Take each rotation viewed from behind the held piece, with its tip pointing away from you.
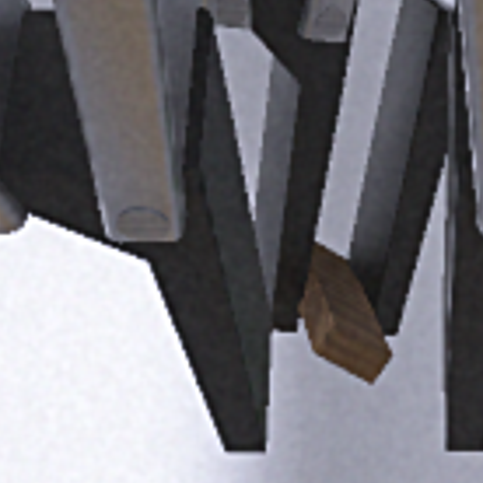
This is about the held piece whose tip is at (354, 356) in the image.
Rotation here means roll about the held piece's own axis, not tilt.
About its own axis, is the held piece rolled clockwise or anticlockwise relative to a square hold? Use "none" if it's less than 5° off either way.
anticlockwise
